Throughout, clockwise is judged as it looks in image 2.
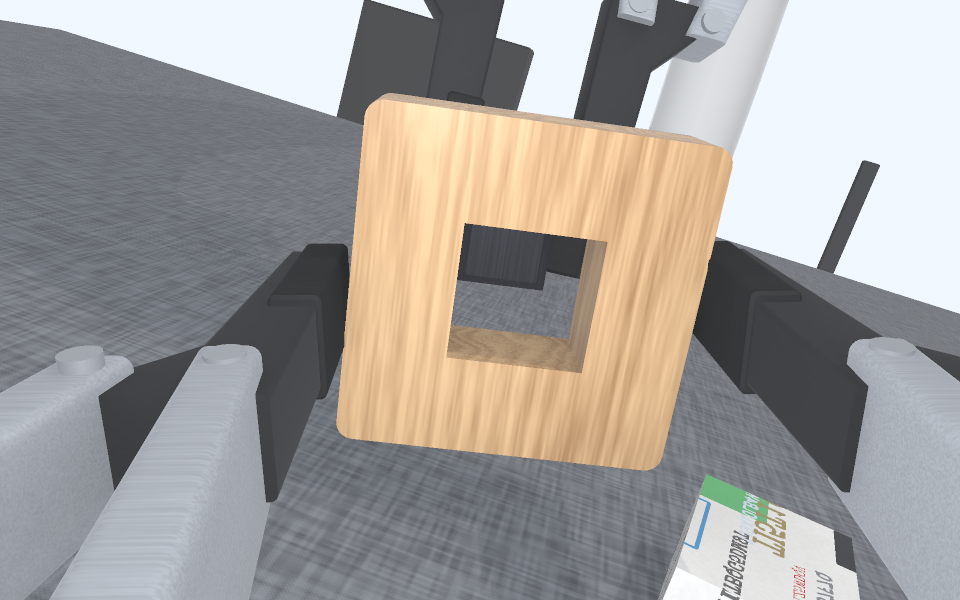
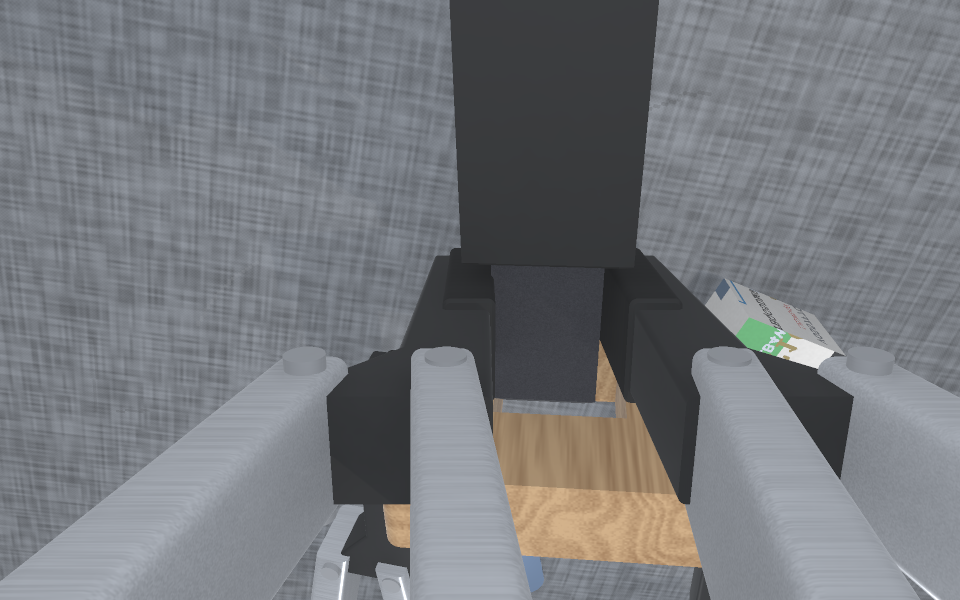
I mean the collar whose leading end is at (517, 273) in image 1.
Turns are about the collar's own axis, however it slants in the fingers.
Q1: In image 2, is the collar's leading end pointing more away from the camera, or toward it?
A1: toward
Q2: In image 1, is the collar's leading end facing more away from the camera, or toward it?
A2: away
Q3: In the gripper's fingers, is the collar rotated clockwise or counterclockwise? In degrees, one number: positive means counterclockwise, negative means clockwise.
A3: 8
